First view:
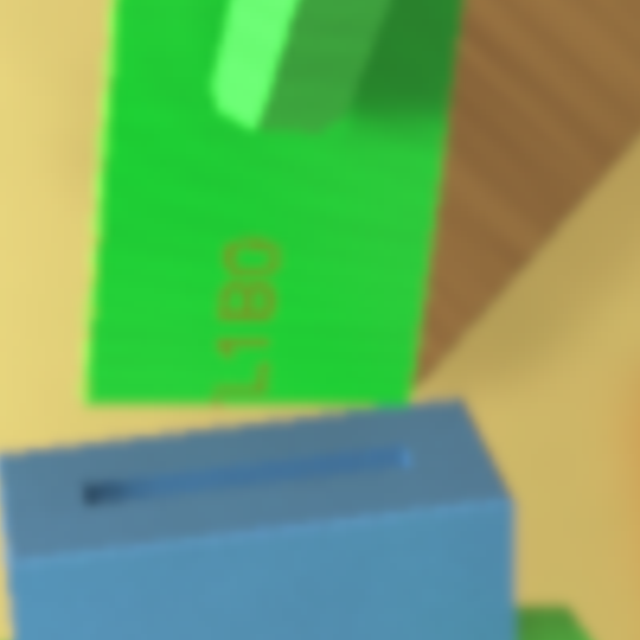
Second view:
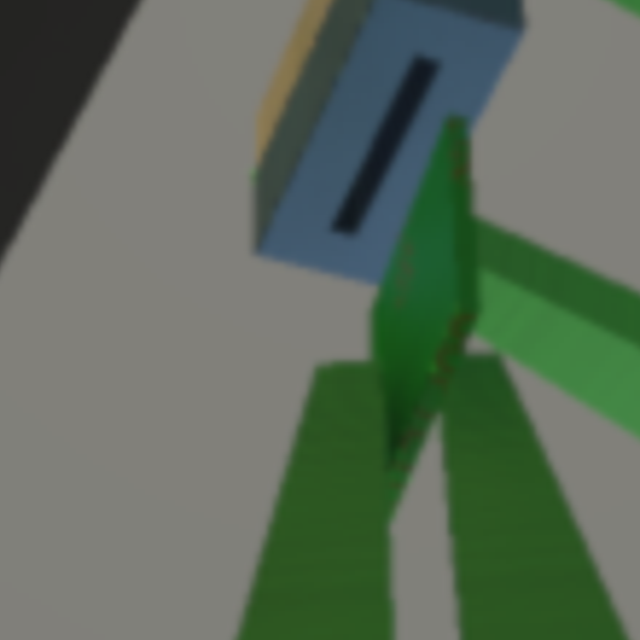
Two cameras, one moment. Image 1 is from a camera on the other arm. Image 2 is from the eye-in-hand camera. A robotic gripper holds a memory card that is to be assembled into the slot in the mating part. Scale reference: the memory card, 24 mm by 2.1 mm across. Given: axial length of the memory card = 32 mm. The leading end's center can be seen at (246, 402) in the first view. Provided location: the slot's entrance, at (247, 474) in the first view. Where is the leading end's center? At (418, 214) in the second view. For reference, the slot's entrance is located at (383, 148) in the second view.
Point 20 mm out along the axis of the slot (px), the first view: (235, 237)
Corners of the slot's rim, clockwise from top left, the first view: (81, 484), (403, 445), (412, 465), (85, 505)
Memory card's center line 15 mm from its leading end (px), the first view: (267, 206)
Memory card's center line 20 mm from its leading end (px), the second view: (420, 335)
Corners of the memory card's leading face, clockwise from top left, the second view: (447, 111), (468, 117), (390, 313), (370, 308)
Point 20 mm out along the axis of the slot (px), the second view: (389, 288)
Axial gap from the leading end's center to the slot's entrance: 8.4 mm
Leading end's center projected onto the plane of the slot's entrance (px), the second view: (414, 159)
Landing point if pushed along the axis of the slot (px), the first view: (251, 499)
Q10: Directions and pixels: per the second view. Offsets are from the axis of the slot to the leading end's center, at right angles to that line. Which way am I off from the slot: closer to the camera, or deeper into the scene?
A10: Deeper into the scene.
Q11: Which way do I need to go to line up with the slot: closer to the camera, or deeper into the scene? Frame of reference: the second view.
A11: Closer to the camera.
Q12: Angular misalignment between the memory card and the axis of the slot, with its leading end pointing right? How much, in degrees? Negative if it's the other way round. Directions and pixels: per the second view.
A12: 1
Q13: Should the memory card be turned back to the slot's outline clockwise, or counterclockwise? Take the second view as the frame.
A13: clockwise
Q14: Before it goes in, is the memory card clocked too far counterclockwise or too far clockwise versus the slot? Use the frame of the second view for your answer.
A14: counterclockwise
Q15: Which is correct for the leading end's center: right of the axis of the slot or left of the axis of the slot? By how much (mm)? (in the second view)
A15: 3.1 mm right
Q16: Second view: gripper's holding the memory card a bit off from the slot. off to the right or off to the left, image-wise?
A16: to the right
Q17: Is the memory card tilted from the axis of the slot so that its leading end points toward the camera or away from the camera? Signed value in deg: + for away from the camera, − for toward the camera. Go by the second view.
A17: 10
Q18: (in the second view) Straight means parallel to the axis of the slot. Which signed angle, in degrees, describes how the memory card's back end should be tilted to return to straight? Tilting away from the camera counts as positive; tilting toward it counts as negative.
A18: +10°
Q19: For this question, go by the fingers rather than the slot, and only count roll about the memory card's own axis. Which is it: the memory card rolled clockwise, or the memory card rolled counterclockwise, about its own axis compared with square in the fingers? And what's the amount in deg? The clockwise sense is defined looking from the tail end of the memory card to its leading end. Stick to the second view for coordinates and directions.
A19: 22 degrees clockwise
